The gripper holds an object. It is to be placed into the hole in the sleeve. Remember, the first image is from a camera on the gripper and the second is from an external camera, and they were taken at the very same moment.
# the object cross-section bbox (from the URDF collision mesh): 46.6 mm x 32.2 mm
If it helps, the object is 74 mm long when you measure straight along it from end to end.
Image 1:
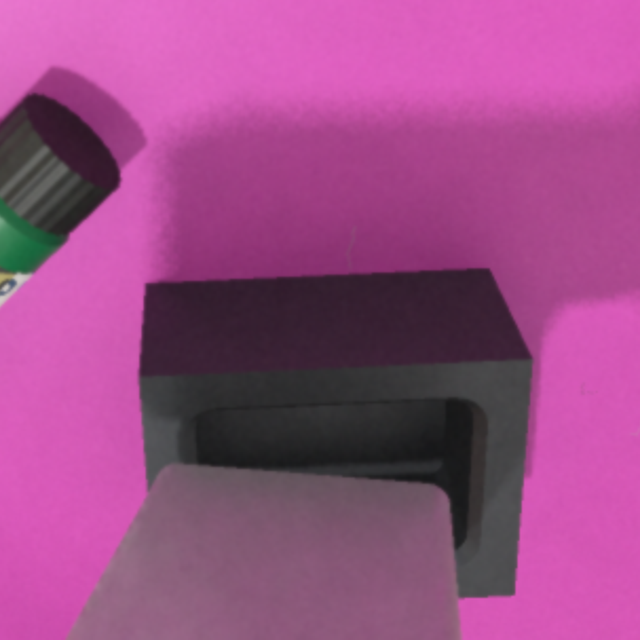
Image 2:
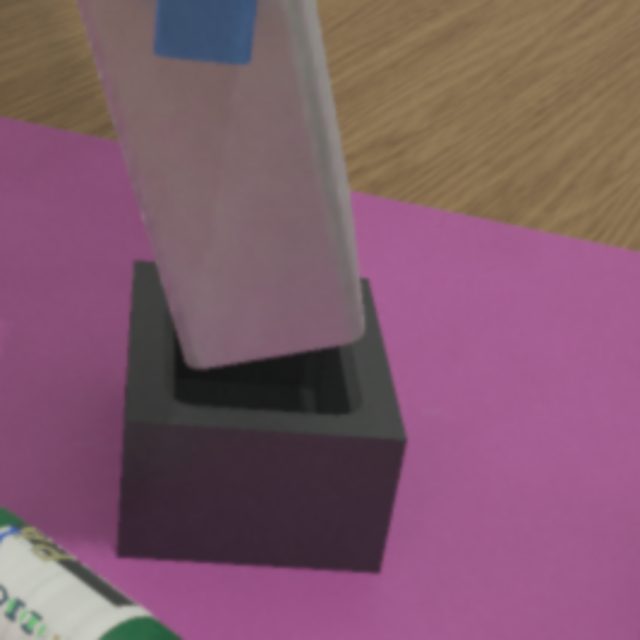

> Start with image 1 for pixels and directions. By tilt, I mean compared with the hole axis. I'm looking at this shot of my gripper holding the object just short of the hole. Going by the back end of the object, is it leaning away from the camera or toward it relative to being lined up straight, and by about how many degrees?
Toward the camera, 19.2°

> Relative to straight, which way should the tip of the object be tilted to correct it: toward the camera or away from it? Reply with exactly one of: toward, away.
toward

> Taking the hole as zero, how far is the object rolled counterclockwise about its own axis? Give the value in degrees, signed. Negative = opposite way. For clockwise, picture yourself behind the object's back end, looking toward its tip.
-2.1

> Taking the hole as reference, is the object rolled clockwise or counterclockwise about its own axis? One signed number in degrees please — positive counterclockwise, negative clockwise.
-2.1

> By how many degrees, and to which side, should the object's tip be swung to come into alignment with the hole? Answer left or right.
7.7 degrees, left

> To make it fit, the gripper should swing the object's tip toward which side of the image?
Left

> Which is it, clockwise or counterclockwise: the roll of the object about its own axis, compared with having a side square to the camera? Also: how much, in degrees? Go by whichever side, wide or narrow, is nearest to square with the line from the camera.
9.5 deg counterclockwise

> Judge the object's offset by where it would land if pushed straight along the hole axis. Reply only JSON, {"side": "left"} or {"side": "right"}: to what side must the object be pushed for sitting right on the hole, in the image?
{"side": "right"}

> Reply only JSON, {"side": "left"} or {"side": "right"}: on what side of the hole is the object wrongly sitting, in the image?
{"side": "left"}

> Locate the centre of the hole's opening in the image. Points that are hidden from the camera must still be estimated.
[335, 491]

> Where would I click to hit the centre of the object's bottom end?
[298, 571]

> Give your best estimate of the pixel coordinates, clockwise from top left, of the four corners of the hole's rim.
[194, 418], [477, 406], [468, 560], [202, 572]

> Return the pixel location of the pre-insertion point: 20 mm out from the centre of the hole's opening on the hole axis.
[350, 576]

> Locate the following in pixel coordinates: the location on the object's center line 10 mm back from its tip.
[292, 601]

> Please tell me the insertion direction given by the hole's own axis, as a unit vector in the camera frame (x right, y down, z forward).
[-0.02, -0.39, 0.92]

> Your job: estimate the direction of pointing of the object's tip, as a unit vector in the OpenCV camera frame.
[0.16, -0.08, 0.98]

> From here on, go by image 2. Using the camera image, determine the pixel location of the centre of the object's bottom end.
[271, 275]

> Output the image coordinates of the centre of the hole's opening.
[258, 342]

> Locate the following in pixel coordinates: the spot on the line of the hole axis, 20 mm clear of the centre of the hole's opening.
[270, 248]

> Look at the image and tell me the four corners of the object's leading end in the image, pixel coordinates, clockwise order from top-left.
[189, 219], [350, 189], [366, 340], [185, 371]

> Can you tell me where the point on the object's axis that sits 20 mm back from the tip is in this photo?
[250, 184]

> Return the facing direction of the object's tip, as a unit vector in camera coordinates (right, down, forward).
[0.21, 0.66, 0.72]

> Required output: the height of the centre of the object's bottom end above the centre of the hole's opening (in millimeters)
18.4

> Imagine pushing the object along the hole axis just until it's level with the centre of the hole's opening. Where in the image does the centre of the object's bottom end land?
[260, 362]

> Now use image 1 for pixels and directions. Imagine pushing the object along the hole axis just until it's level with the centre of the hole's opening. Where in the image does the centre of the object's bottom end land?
[289, 493]
